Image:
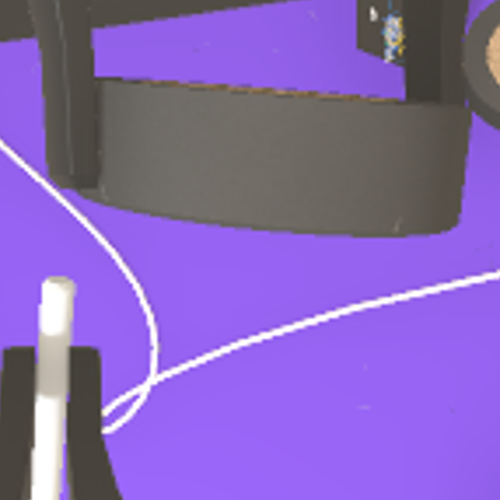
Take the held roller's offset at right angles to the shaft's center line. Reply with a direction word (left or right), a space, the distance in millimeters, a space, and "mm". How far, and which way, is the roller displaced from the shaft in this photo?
right 26.5 mm
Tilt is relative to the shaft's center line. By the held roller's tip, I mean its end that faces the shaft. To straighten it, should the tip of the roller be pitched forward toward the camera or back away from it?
The tip should be pitched back away from the camera.
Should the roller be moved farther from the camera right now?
No
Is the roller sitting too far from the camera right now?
Yes
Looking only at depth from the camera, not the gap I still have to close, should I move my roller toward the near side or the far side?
Toward the near side.
